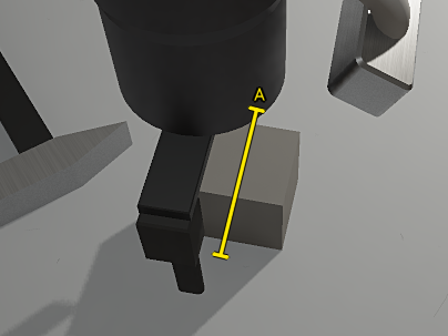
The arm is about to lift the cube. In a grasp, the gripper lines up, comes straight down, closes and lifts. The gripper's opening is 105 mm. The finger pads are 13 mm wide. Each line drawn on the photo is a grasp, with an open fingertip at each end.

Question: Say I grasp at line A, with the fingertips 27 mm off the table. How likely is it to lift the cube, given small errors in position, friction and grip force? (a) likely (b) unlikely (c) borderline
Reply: a
